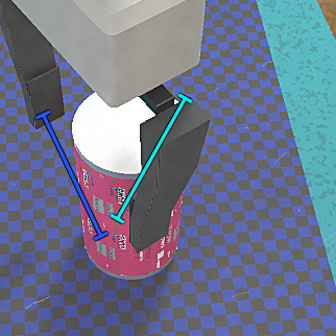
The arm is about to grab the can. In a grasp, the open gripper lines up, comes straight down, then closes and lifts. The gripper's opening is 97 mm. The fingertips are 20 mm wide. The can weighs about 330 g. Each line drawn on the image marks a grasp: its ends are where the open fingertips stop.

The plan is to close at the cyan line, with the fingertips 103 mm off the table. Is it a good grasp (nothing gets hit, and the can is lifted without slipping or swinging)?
Yes
